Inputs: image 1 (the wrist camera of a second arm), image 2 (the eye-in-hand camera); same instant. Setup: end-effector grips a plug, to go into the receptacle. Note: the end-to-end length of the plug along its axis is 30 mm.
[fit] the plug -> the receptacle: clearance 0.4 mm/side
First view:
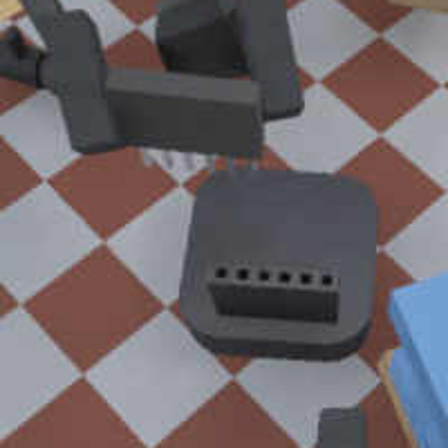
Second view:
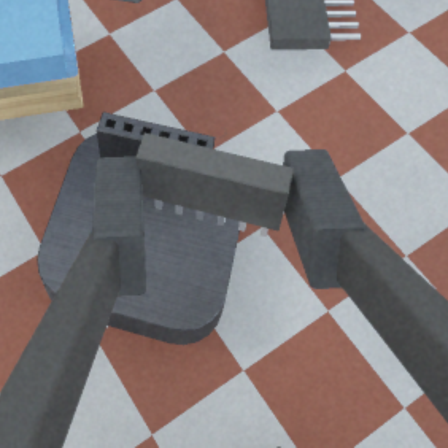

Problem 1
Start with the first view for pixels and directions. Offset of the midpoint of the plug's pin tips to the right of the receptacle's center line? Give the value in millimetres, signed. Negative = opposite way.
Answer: -11.7

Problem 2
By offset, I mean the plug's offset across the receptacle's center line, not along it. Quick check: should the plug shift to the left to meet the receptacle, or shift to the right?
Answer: It should shift to the right.

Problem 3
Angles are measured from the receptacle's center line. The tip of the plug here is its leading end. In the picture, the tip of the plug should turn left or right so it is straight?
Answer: right

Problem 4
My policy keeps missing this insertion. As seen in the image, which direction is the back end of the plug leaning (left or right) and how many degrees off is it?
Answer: Right, 1.9 degrees

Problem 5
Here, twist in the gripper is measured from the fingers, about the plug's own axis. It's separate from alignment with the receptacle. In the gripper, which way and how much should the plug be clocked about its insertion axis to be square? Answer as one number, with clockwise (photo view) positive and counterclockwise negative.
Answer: -18.9°

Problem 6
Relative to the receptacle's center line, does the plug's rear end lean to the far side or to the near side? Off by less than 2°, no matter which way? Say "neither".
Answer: neither

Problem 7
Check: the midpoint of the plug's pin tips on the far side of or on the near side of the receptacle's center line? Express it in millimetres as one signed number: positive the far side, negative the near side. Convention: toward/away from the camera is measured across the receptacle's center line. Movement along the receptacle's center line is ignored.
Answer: 28.6

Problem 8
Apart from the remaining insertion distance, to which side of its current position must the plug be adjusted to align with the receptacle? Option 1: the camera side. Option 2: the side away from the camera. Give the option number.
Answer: 1
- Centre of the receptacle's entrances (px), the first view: (274, 276)
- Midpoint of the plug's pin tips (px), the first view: (201, 169)
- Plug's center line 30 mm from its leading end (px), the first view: (183, 86)
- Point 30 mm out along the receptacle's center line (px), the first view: (264, 212)
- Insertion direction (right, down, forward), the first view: [-0.04, 0.39, 0.92]
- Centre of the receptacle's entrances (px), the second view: (155, 132)
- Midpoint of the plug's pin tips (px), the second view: (210, 219)
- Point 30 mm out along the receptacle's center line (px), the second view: (154, 69)
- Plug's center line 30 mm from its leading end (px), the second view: (213, 162)
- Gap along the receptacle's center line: 7.5 mm
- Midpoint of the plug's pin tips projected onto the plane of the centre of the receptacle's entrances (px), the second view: (208, 231)
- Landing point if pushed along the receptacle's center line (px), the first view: (205, 186)

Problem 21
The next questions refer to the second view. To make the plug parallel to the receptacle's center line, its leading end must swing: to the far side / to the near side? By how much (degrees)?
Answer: Near side, 0.9°
